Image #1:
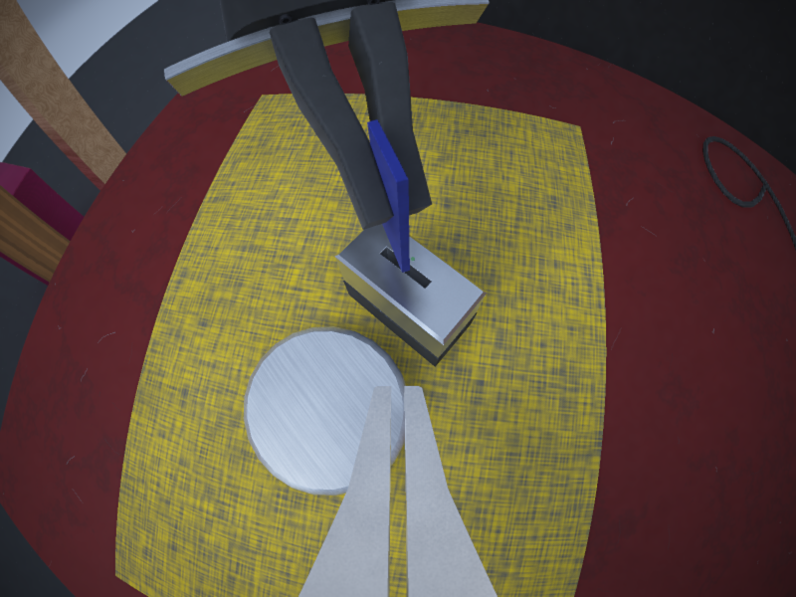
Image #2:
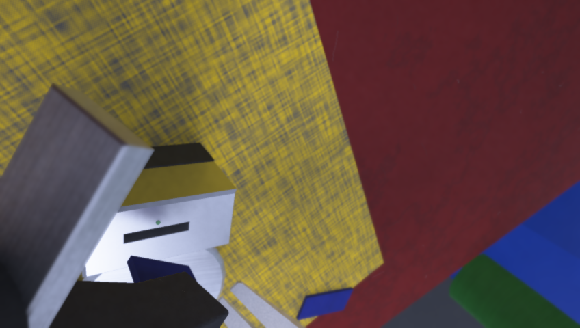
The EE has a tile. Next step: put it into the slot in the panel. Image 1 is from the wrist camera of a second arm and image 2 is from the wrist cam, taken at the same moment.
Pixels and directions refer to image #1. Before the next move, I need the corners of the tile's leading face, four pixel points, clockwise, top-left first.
[381, 222], [388, 219], [409, 270], [402, 273]
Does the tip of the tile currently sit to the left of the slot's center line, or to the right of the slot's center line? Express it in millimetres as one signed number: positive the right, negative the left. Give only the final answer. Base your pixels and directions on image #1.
-4.2
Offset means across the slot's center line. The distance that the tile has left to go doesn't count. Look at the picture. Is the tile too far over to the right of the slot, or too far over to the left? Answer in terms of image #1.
left
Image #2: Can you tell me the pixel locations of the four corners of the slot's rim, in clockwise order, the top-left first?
[123, 234], [189, 221], [188, 230], [124, 243]
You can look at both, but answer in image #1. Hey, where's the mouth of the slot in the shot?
[405, 266]
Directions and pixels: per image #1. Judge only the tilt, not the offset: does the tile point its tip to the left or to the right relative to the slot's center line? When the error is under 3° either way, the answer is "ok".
ok
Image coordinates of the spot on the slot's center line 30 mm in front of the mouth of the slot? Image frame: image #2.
[179, 277]
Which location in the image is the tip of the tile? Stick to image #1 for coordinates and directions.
[395, 245]
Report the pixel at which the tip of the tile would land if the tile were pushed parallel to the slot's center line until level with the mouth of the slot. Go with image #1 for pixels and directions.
[396, 264]
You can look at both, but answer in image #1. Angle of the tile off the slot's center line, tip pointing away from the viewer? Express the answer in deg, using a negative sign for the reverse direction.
1
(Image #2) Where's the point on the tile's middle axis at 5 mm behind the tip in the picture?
[162, 271]
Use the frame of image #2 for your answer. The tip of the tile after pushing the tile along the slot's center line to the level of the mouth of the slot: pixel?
[148, 237]
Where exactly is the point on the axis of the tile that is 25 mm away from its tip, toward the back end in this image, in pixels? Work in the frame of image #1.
[392, 212]
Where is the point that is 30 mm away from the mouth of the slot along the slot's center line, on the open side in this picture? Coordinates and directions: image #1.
[404, 233]
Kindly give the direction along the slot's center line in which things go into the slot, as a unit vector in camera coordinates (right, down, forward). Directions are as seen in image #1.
[0.03, 0.36, 0.93]
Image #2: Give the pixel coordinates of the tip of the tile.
[159, 263]
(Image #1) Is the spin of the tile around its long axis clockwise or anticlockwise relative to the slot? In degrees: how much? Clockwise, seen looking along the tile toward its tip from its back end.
Clockwise, 29°
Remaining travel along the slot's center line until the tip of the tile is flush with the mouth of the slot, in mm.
18.0 mm
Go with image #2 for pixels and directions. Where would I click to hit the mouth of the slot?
[157, 232]
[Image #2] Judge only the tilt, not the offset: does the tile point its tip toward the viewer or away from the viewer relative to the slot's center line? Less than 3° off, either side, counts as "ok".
ok
